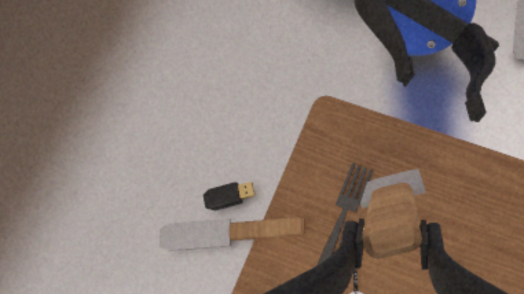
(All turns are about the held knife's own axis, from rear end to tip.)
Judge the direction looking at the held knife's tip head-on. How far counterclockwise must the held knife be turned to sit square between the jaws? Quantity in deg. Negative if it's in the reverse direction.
15
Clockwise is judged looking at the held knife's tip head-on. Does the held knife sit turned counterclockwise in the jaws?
no
